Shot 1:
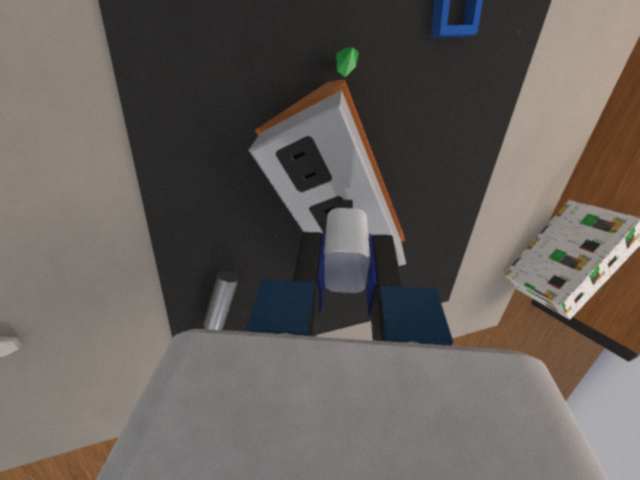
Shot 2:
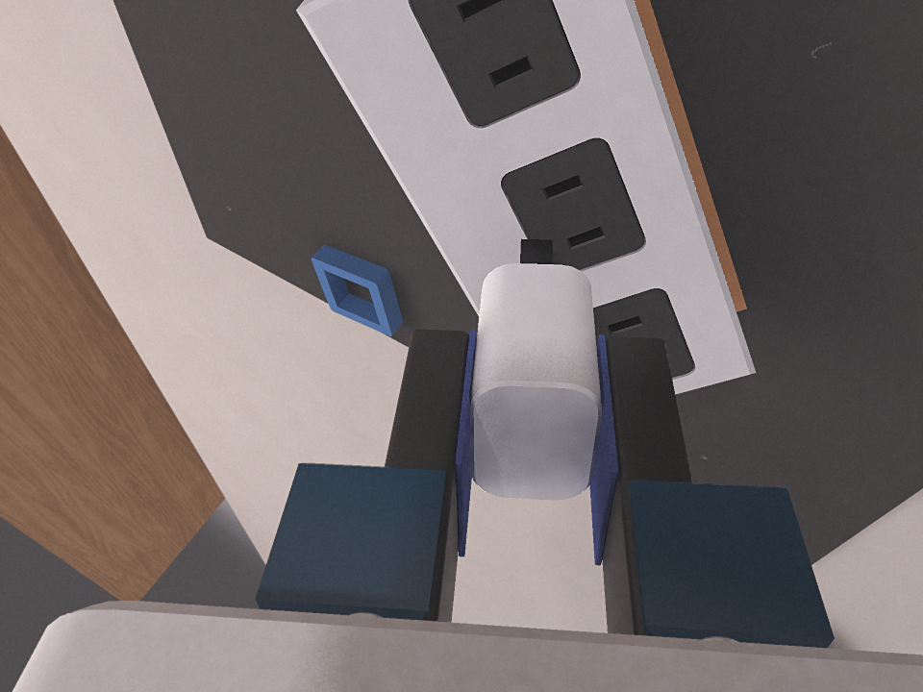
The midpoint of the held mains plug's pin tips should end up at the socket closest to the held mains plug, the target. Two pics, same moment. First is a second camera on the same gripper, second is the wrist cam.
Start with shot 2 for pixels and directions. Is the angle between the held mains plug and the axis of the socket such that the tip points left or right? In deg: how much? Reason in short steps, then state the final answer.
Tip at (535, 267)
30 mm back along its center line: (534, 364)
If it were straight, that would be at (534, 364)
The difference has a component of 0.0 px left
At about 5.69 px/mm, that's 0.0 / 5.69 = 0.0 mm
Its rear end leans asin(0.0 / 30) = 0° that way
Answer: 0 deg

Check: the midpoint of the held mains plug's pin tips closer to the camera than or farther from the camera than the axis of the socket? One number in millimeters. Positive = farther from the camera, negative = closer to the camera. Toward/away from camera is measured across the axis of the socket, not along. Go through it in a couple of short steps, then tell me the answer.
Shot 2: tip at (535, 267), socket at (574, 213)
Shot 1: tip at (346, 209), socket at (333, 218)
Let g be the gap along the axis, d the offset away from shot 2's camera, and s the offset to the right in shot 2
s ≈ -8.3 mm
In shot 2 it looks 10.2 mm out along the axis: 0.51 g + 0.86 d + 0.05 s = 10.2
In shot 1 it looks -5.6 mm out along the axis: 0.6 g - 0.8 d + 0.1 s = -5.6
Solving: g = 4.8 mm, d = 9.5 mm
Answer: 9.5

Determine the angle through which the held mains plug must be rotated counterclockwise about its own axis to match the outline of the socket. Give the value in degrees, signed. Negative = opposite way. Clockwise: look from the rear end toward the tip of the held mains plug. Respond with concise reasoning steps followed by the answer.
Across its tip, its midline runs from (519, 267) to (550, 268)
Matched to the socket, that would run from (521, 272) to (549, 262)
So it's rolled about 25° clockwise
Answer: 25

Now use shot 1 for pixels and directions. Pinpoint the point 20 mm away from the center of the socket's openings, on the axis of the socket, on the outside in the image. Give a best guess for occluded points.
(332, 239)

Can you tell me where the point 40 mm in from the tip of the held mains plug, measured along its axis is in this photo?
(345, 258)

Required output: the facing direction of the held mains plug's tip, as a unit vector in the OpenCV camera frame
[0.09, -0.65, 0.75]

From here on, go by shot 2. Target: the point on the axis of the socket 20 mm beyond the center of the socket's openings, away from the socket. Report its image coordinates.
(578, 270)

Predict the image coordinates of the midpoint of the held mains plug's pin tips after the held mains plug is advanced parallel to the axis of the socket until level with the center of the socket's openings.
(535, 254)

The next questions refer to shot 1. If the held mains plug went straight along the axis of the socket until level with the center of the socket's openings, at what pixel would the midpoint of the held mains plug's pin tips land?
(346, 205)
